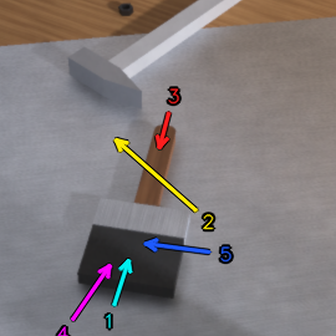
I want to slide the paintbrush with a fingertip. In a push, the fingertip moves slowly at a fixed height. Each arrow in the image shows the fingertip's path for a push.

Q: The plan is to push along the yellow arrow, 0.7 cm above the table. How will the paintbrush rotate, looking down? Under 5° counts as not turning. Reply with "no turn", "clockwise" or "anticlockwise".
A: anticlockwise
